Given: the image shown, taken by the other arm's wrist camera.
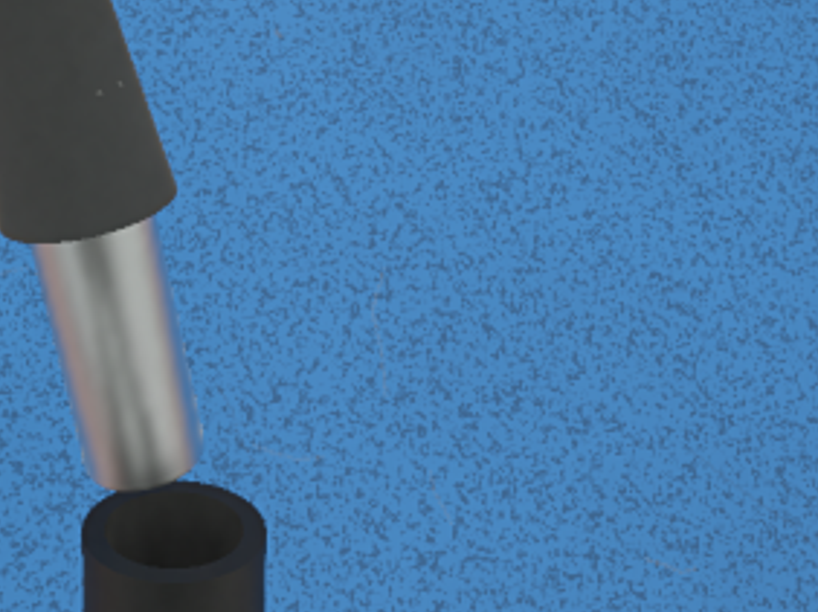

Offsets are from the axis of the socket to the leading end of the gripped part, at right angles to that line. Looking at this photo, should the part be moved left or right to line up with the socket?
It should be moved right.
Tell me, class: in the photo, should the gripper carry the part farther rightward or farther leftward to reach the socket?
It should carry it farther rightward.
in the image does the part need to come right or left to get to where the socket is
right
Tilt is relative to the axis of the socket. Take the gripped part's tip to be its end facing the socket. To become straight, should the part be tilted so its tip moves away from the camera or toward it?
It should be tilted so its tip moves toward the camera.
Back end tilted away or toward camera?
toward
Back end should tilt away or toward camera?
away
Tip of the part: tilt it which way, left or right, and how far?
11° to the left
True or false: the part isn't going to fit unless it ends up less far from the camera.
True
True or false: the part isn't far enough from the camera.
False
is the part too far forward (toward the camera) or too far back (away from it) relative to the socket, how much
too far back, 1.4 mm
